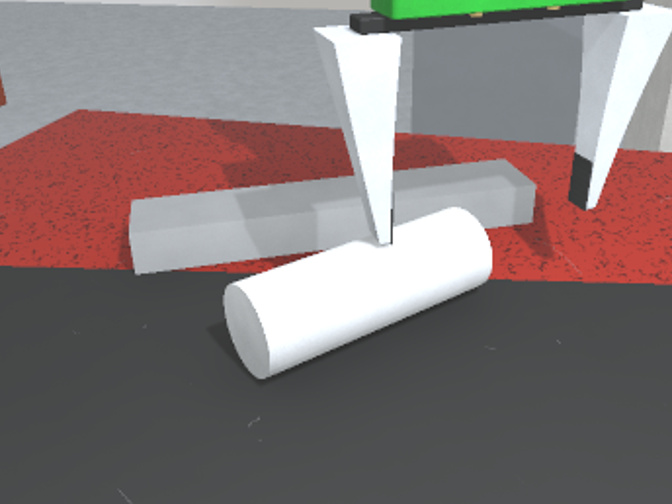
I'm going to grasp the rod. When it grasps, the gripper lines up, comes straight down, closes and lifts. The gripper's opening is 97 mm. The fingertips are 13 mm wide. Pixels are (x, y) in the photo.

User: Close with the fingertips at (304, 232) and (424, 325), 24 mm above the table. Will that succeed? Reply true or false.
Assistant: true
